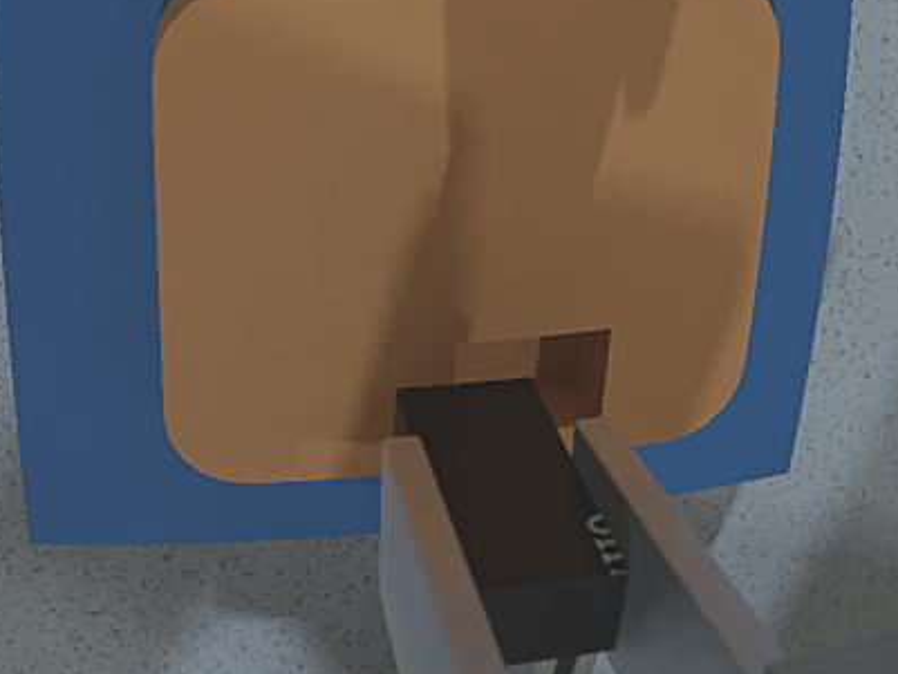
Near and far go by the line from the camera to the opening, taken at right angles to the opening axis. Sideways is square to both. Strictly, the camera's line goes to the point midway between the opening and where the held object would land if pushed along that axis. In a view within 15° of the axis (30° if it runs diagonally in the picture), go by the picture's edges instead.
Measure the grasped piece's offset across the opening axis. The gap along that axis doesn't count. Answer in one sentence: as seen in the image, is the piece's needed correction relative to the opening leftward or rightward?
Its needed correction is rightward.
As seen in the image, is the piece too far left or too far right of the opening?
Too far left
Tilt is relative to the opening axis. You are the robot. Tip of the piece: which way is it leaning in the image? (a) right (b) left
a
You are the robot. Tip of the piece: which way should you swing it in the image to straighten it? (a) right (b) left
b
